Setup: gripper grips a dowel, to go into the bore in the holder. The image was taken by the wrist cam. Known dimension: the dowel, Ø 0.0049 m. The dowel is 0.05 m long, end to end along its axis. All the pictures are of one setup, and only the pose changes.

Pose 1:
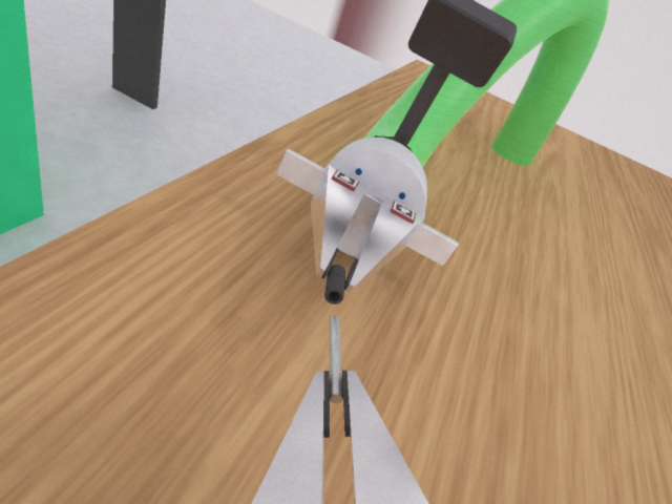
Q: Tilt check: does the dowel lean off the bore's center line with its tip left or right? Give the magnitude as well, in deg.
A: 4° left

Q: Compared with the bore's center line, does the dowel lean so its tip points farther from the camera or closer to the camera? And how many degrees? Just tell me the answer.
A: 4° farther

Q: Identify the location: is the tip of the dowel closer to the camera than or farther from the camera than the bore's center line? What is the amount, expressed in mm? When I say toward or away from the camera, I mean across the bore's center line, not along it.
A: 6.8 mm farther

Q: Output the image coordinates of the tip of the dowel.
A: (334, 319)

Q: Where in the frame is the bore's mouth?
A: (334, 296)

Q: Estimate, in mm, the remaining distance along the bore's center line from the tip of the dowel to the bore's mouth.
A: 8.4 mm

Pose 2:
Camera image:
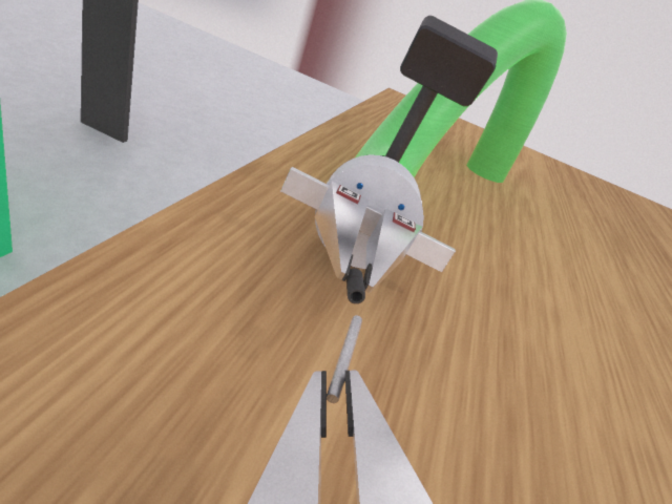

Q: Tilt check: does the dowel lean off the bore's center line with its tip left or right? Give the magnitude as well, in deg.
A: 14° right

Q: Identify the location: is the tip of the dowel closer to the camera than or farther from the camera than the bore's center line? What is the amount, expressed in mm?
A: 0.8 mm closer

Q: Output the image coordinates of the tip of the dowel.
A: (357, 319)

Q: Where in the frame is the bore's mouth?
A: (356, 296)

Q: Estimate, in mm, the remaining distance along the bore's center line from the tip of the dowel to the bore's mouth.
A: 21.2 mm

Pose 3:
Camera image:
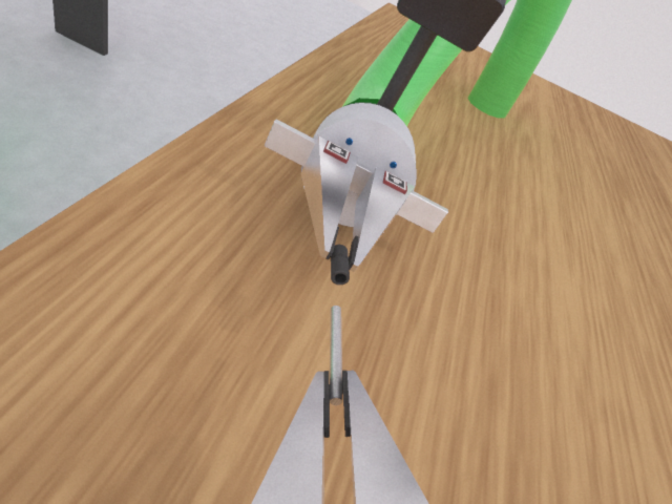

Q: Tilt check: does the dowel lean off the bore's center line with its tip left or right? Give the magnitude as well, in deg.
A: 1° right

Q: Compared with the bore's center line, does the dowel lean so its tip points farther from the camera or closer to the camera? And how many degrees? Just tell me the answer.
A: 2° farther

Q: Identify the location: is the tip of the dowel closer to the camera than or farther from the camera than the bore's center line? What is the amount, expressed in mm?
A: 3.7 mm farther

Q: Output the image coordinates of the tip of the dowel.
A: (335, 309)

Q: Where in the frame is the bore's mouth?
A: (340, 278)

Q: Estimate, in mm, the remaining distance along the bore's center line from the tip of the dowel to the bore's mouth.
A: 17.2 mm

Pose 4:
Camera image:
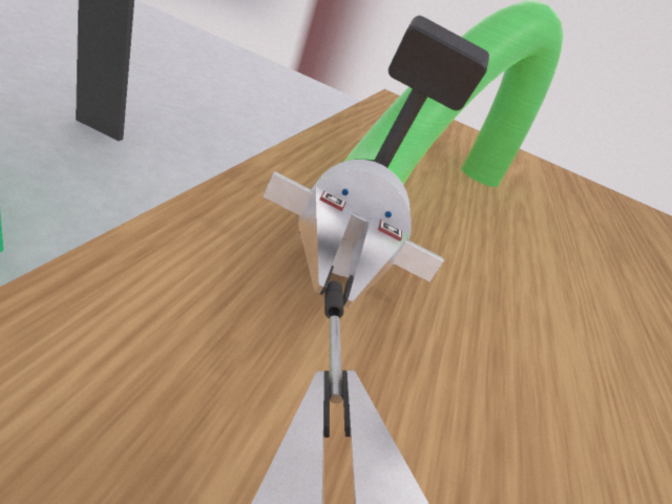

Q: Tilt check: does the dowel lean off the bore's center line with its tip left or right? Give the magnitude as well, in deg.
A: 0°

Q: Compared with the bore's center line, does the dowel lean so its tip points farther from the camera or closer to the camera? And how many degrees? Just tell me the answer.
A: 0°

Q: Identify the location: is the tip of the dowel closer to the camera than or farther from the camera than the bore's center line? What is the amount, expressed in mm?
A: 0.0 mm

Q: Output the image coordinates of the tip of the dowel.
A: (334, 319)

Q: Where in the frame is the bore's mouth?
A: (334, 312)

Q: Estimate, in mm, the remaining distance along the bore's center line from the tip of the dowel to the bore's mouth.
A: 6.2 mm

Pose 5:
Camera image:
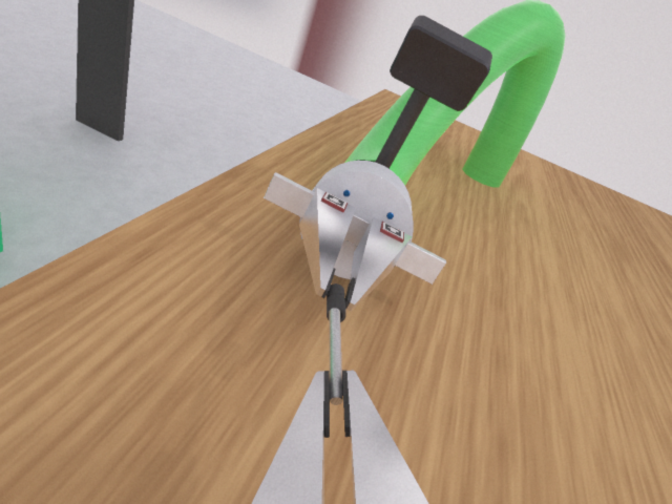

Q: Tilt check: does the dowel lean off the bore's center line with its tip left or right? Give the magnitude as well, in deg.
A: 0°

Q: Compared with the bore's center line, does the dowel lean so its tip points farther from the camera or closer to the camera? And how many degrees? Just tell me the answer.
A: 6° closer

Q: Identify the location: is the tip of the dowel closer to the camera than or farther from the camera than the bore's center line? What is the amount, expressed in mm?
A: 4.3 mm closer

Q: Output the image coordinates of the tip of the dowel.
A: (334, 311)

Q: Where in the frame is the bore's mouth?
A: (336, 315)

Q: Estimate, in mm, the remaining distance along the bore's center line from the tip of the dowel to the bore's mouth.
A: 3.2 mm

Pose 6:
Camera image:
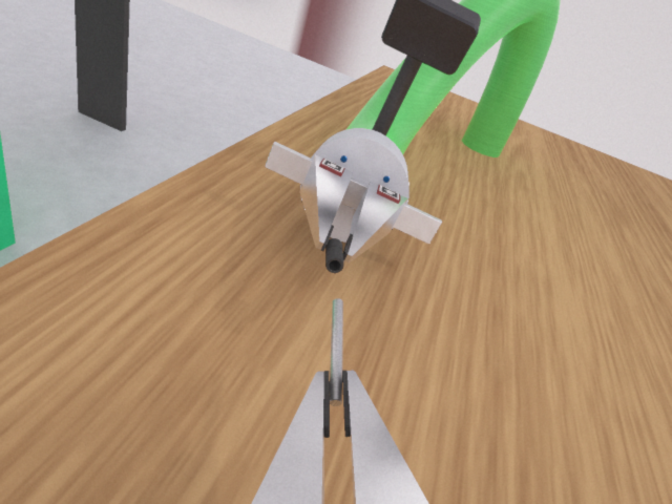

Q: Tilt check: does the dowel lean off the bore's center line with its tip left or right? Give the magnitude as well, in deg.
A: 3° right

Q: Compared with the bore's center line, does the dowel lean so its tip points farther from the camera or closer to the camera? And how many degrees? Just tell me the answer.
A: 13° closer

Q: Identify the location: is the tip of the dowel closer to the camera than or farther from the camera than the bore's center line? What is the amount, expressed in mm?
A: 3.1 mm farther

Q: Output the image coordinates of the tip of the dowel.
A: (337, 301)

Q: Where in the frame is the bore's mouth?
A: (334, 265)

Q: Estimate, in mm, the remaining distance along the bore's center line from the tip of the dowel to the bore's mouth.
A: 27.6 mm

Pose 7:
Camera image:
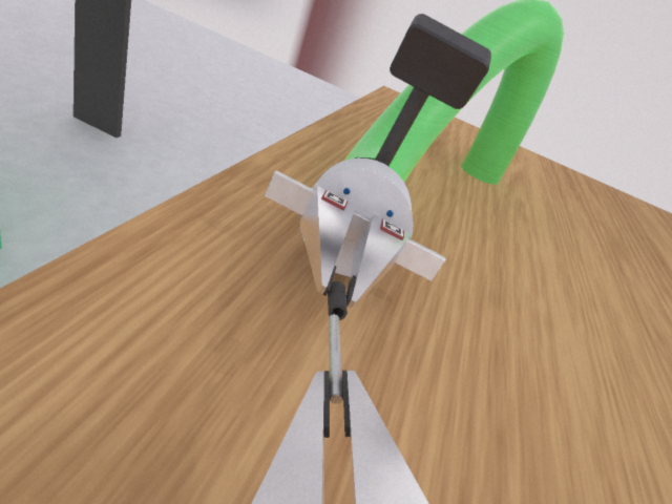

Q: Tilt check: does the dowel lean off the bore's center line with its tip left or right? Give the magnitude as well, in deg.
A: 0°

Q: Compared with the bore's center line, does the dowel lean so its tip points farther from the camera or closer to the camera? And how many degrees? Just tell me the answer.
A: 0°

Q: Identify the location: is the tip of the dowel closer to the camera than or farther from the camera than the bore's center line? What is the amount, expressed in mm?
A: 0.9 mm closer

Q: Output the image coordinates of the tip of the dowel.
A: (333, 318)

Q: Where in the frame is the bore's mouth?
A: (337, 313)

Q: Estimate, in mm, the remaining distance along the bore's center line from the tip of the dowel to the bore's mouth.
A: 5.7 mm

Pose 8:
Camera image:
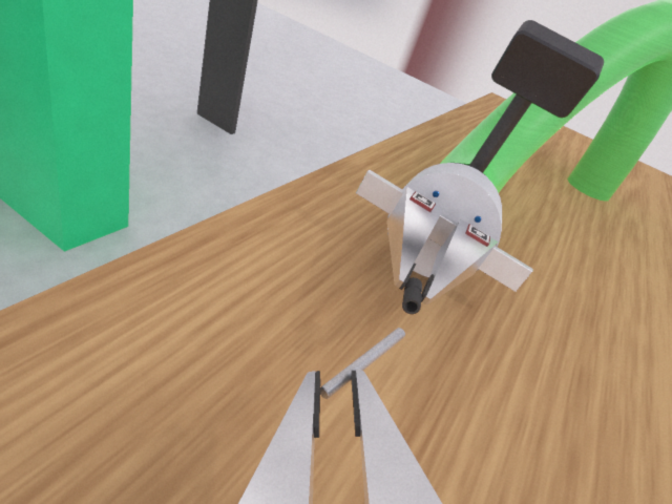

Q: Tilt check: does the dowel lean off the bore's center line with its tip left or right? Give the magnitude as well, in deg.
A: 30° right

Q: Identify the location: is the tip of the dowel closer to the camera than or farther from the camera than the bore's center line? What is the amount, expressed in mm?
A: 2.5 mm closer

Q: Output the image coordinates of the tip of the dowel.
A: (400, 332)

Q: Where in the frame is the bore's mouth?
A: (411, 306)

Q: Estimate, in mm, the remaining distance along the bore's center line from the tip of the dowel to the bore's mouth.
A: 26.1 mm
